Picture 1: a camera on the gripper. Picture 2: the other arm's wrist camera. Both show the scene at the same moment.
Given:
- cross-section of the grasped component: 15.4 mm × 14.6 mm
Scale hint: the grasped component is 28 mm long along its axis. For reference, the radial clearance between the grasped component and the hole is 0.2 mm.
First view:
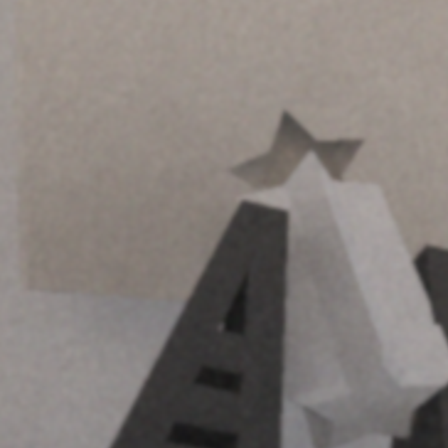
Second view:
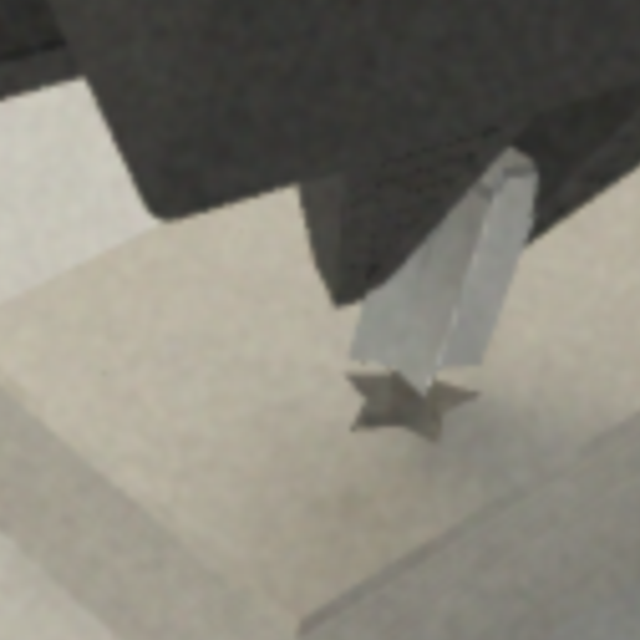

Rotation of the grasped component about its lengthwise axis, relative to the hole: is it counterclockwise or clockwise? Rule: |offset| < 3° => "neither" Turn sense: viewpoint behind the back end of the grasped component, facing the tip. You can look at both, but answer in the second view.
clockwise

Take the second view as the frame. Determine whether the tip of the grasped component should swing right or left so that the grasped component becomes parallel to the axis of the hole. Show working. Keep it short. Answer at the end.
Tip at x=408, y=351
20 mm back along its center line: x=455, y=210
If it were straight, that would be at x=413, y=202
The difference has a component of 41.4 px right
At about 9.63 px/mm, that's 41.4 / 9.63 = 4.3 mm
Its back end leans asin(4.3 / 20) = 12° that way, so its tip points left
So: right

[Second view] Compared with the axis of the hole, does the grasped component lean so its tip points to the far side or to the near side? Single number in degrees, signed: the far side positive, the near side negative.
+1
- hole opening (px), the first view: x=300, y=174
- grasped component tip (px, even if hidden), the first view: x=305, y=204
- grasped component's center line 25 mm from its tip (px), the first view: x=364, y=381
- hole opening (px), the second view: x=407, y=398
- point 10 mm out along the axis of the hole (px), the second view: x=409, y=328
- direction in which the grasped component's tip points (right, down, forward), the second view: [-0.23, 0.67, 0.71]
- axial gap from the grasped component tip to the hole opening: 6.8 mm
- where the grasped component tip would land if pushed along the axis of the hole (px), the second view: x=406, y=398
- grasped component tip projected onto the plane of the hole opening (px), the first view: x=300, y=174

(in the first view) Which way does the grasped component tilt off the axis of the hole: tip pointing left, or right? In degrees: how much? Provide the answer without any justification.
left, 5°
